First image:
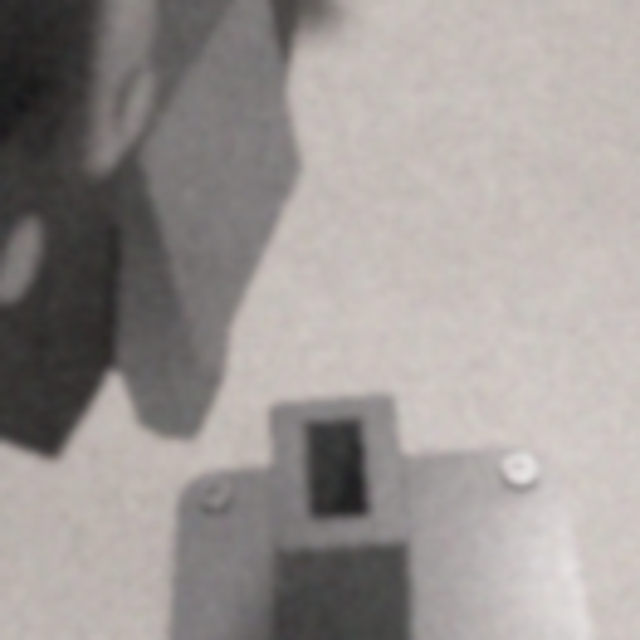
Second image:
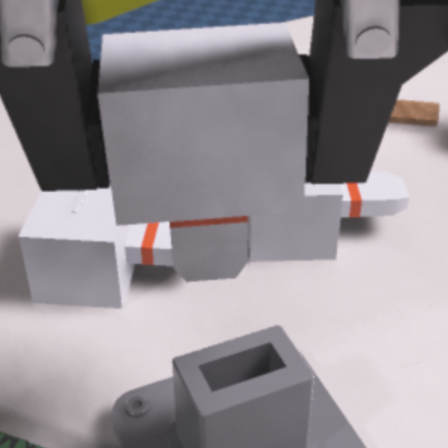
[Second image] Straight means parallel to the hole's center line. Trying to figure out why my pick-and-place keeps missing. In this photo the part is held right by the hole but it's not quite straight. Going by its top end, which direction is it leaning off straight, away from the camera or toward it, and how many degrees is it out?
Away from the camera, 2°
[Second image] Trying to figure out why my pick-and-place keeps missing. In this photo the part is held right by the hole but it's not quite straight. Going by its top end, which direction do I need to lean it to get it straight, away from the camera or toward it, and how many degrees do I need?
Toward the camera, 2°
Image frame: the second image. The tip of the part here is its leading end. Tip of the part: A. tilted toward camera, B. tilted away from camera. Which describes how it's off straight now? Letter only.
A
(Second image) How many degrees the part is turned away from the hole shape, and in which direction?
18° clockwise
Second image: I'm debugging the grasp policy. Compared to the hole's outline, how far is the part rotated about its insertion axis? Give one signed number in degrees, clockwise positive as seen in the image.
18°
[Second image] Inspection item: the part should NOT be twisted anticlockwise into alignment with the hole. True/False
False
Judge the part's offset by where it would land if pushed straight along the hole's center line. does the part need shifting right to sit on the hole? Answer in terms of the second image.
yes
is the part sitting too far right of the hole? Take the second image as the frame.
no
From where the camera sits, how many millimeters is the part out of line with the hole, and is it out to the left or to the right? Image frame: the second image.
5.7 mm, to the left
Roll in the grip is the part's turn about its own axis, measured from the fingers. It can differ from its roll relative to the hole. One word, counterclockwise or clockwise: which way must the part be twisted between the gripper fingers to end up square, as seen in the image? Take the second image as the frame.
clockwise
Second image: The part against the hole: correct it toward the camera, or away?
toward the camera
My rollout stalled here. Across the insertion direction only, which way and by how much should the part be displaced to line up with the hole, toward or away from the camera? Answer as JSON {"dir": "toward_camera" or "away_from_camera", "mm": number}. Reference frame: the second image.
{"dir": "toward_camera", "mm": 12.6}
